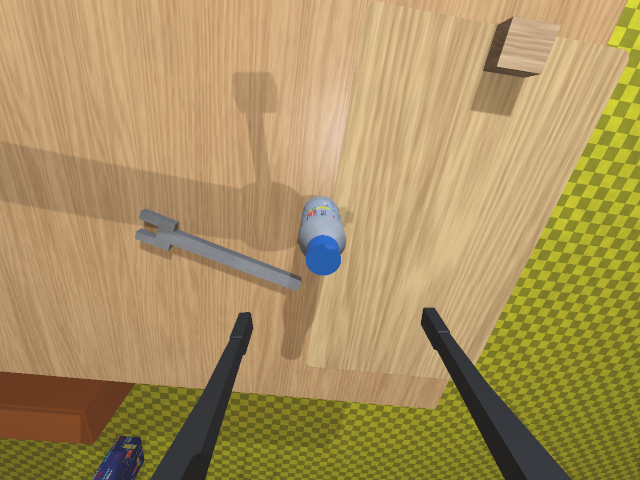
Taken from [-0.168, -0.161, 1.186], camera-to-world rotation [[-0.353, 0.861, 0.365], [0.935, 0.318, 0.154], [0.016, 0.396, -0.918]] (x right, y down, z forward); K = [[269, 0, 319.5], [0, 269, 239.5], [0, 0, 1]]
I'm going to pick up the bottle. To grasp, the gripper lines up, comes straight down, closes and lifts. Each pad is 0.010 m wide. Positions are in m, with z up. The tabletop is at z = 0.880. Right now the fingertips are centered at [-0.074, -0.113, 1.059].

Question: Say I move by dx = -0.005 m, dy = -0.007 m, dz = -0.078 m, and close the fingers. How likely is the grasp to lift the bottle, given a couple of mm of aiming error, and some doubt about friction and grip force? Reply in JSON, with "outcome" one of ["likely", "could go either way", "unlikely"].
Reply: {"outcome": "likely"}
